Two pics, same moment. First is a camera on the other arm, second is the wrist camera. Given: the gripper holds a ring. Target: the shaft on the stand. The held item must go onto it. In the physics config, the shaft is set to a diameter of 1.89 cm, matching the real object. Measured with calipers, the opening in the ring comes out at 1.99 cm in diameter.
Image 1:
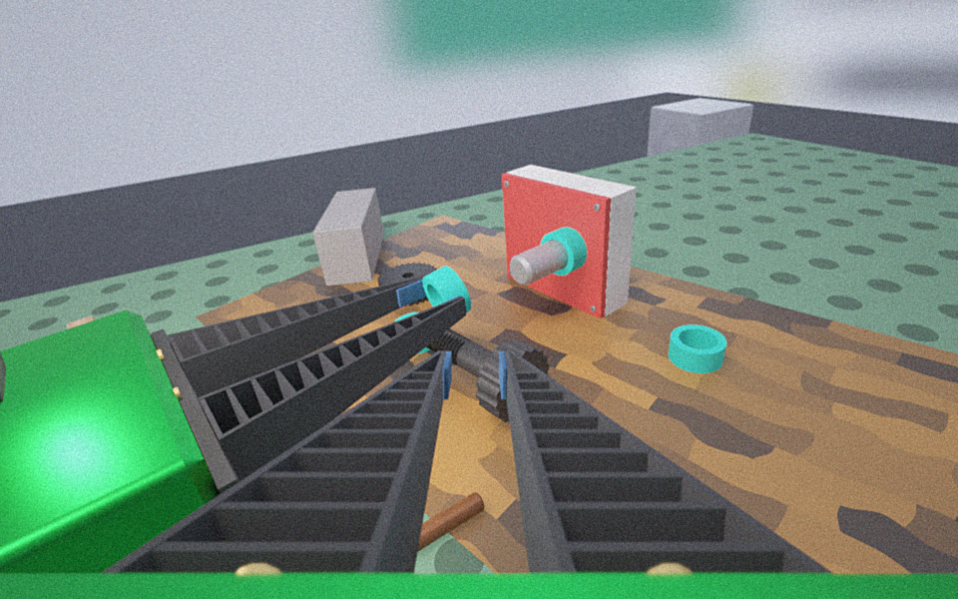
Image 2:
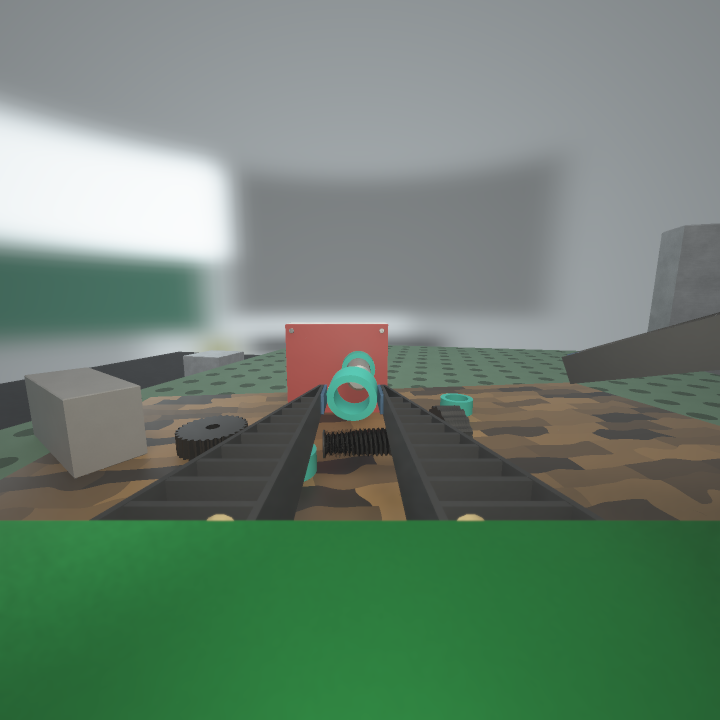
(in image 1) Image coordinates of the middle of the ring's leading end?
(456, 288)
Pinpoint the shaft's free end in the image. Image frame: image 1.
(518, 271)
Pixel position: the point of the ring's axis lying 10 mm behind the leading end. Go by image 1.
(441, 297)
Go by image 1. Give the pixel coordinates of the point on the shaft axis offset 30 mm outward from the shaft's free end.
(479, 289)
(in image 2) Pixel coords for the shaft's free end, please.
(358, 378)
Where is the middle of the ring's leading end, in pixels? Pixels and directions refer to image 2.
(354, 388)
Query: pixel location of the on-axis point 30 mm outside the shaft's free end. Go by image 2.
(359, 389)
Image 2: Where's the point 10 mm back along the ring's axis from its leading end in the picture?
(352, 396)
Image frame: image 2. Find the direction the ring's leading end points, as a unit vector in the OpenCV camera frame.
[0.10, -0.33, 0.94]
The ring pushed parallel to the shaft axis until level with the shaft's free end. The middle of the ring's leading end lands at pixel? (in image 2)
(354, 372)
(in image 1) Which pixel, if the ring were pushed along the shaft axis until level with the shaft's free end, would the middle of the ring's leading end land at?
(514, 263)
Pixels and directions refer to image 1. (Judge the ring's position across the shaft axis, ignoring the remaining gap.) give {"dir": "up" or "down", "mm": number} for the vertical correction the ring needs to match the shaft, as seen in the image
{"dir": "down", "mm": 5.7}
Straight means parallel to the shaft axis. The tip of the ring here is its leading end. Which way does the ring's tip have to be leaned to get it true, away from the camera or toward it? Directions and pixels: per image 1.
Away
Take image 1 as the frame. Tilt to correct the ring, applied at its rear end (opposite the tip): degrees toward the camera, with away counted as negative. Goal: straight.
11°
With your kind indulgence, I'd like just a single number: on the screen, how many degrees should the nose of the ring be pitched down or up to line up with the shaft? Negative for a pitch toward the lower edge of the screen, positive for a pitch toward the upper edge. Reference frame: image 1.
-6°
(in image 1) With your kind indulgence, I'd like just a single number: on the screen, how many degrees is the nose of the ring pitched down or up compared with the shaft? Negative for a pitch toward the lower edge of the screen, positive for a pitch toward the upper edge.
+6°
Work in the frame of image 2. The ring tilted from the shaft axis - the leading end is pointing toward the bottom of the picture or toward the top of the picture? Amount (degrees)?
11° up
